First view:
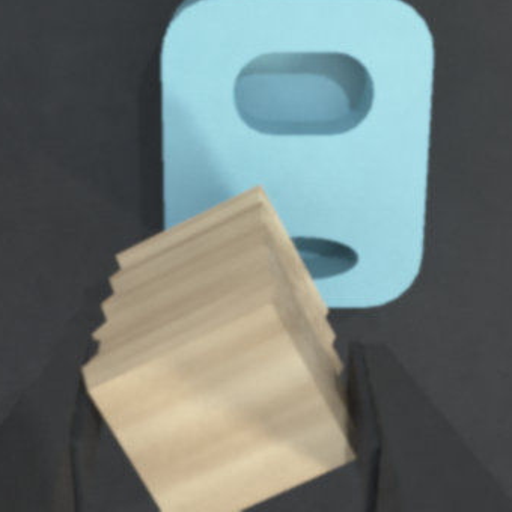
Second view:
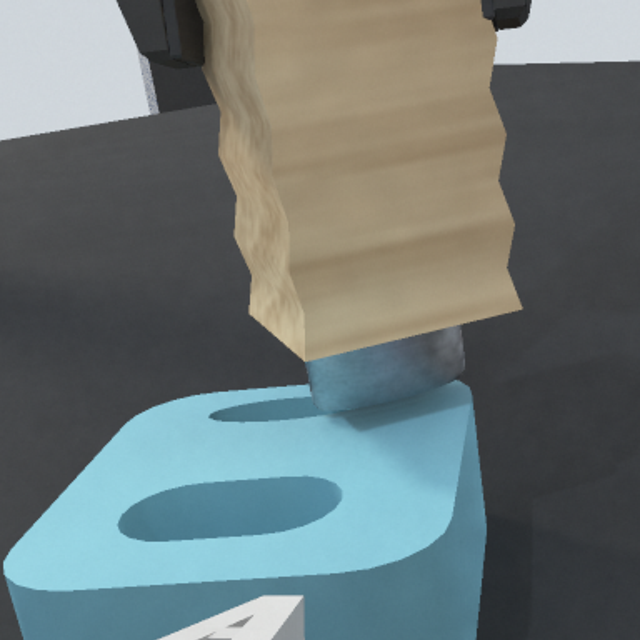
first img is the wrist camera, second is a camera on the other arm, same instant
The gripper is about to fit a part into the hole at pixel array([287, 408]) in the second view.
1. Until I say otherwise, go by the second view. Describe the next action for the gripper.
Turn the part 28 degrees clockwise, as seen from its tail end. Shift the part 16.1 mm to the left and 3.6 mm further from the camera. Then guide it straight in.
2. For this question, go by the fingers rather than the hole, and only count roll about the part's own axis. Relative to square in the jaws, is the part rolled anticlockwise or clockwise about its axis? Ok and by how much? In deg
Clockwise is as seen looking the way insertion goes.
Anticlockwise, 28 degrees
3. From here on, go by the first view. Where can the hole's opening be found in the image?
(299, 258)
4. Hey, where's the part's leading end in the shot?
(222, 260)
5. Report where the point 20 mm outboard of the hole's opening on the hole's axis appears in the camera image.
(307, 297)
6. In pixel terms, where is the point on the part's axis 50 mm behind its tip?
(222, 372)
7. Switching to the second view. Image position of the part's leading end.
(391, 390)
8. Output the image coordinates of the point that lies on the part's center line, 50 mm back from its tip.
(340, 40)
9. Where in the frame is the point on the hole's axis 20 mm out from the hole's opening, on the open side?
(264, 281)
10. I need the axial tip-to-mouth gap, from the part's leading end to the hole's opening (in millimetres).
1.6 mm
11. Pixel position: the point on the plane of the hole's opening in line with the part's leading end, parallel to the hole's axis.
(392, 400)
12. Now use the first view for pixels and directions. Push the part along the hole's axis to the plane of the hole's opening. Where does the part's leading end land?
(222, 258)
